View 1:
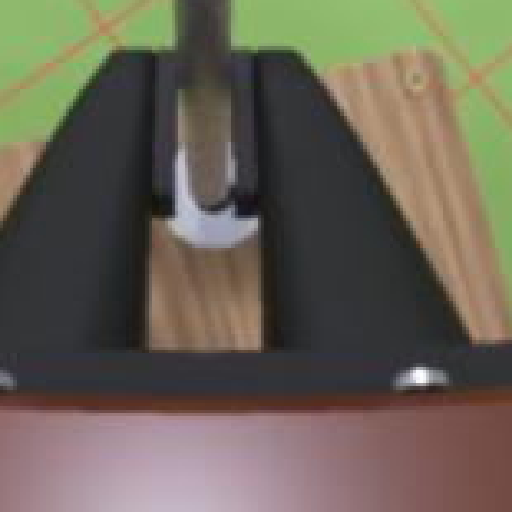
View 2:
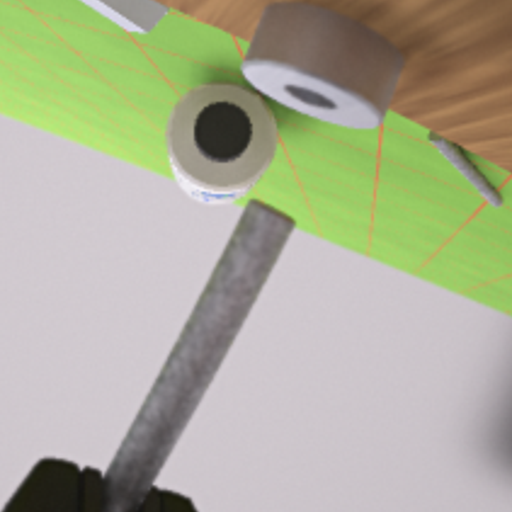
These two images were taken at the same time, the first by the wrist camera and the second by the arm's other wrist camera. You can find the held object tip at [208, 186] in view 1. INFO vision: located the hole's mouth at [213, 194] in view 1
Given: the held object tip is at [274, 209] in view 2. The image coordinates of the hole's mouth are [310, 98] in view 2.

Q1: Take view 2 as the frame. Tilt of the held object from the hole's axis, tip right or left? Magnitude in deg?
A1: right, 5 degrees

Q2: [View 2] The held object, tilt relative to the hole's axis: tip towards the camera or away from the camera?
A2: towards

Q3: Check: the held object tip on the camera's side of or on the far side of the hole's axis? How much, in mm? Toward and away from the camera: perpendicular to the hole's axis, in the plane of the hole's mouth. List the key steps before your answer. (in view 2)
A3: Tip at [274, 209], hole at [310, 98]
Gap along the axis ≈ 13.0 mm
Pushed straight in, it lands at [316, 101]
Its miss has a component of 0.6 px away from the camera
Scale that way ≈ 2.21 px/mm
Offset = 0.6 / 2.21 = 0.3 mm
=> far side, 0.3 mm
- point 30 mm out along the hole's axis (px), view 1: [214, 173]
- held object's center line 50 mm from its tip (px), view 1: [203, 47]
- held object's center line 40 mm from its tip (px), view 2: [117, 498]
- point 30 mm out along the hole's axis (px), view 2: [207, 350]
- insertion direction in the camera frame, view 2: [0.39, -0.92, 0.00]
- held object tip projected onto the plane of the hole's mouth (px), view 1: [208, 194]

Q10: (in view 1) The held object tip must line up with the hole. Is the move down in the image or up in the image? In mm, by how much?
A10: up, 0.1 mm
